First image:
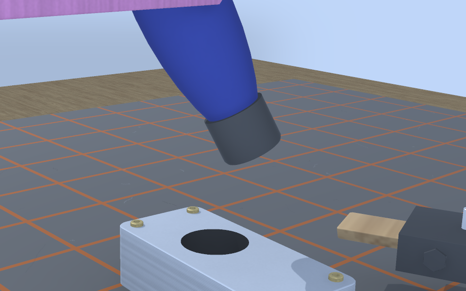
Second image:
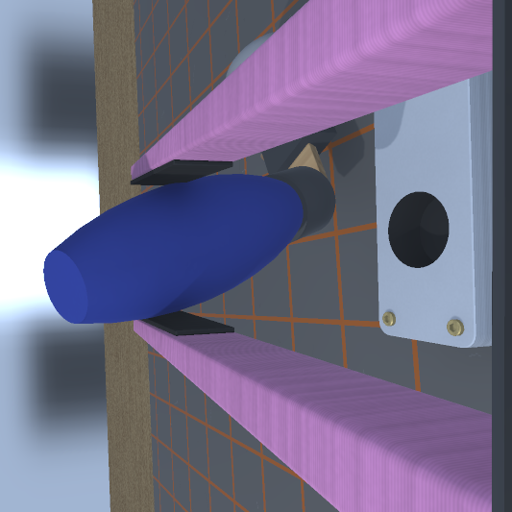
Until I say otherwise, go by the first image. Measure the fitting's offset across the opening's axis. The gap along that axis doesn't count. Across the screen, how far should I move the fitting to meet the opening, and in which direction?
11.9 mm to the left
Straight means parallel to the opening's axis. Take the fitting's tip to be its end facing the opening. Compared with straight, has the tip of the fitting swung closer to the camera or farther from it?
farther
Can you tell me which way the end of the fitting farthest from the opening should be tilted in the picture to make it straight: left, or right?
Right
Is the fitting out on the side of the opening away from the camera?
No
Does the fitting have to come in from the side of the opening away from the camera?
No
